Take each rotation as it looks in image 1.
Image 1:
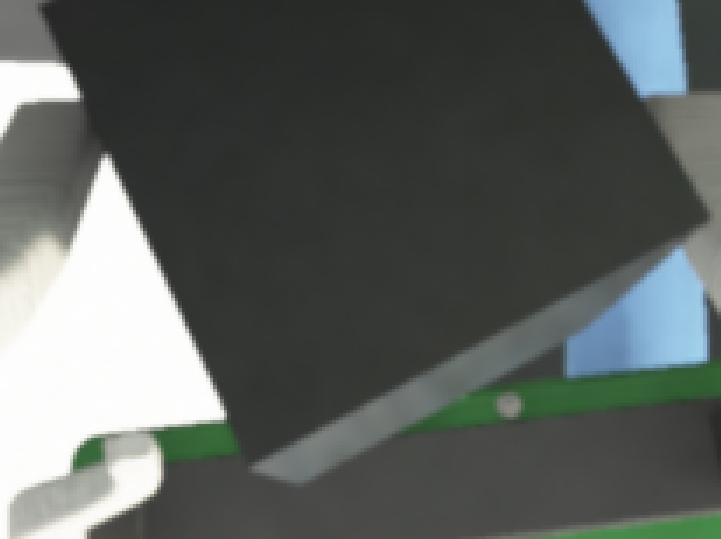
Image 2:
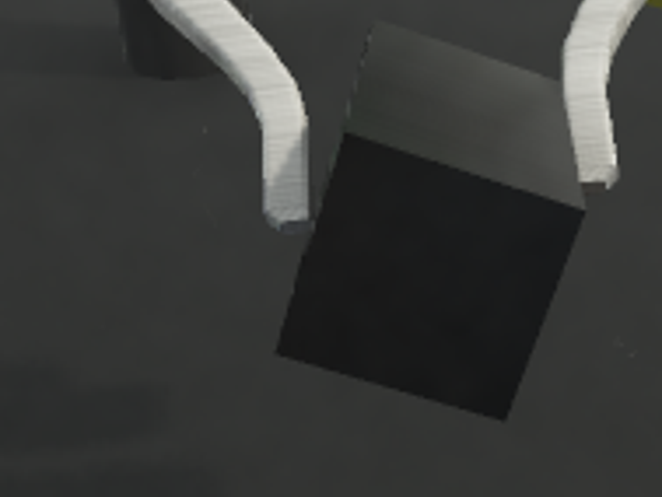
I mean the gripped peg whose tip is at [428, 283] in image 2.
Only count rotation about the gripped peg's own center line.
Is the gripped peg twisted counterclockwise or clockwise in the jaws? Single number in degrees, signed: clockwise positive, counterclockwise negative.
-27
